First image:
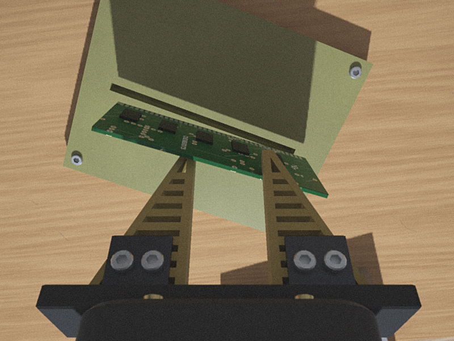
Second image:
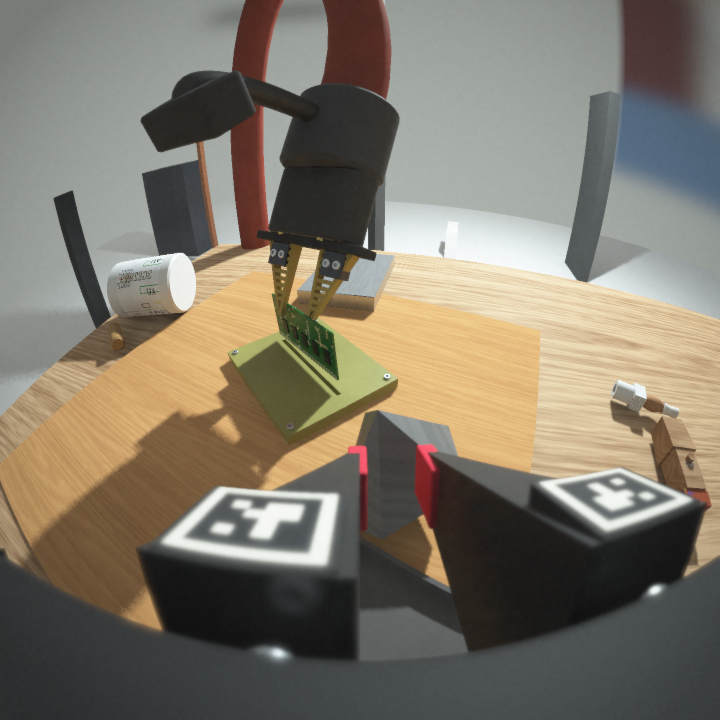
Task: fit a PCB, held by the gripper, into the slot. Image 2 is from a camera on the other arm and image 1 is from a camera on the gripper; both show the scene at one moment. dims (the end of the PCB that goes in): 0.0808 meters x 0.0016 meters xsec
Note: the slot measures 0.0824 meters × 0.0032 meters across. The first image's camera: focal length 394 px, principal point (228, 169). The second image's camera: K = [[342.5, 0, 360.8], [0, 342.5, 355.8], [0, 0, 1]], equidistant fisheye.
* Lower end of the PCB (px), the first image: (214, 132)
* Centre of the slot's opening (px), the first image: (205, 120)
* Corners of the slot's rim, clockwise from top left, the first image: (112, 83), (295, 149), (292, 155), (110, 90)
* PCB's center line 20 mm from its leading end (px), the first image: (214, 147)
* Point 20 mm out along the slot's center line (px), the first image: (202, 135)
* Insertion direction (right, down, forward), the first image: [0.00, -0.39, 0.92]
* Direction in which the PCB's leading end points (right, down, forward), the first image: [-0.04, -0.37, 0.93]
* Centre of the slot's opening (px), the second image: (308, 364)
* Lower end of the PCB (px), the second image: (306, 354)
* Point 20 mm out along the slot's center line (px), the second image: (305, 342)
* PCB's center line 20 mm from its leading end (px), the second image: (302, 331)
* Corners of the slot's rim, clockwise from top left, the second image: (282, 340), (285, 339), (341, 393), (337, 395)
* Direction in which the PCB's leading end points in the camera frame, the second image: [0.05, 0.80, 0.60]
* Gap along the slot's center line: 5.7 mm
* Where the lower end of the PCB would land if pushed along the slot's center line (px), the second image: (306, 360)
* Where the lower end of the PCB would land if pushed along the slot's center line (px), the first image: (215, 128)
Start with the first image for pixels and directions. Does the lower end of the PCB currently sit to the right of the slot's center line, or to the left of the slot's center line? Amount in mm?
4.5 mm right
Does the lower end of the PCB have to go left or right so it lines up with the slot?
Left
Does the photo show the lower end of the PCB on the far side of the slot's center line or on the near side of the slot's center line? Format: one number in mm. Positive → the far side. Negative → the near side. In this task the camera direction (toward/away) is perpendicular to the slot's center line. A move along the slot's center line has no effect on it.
+2.7
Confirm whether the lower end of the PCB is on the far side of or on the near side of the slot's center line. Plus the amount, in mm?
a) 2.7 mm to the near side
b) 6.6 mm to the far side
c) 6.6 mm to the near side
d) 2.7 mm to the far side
d
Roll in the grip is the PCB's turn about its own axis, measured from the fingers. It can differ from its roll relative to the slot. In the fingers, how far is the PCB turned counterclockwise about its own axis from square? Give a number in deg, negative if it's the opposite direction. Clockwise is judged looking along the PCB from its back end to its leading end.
-18
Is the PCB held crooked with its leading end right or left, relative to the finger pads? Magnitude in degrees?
2 degrees left
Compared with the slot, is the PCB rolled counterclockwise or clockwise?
Counterclockwise
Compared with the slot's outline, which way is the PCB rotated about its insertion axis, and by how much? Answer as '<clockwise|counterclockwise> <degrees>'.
counterclockwise 2
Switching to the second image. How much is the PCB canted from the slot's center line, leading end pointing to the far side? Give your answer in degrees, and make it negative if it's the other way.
-1
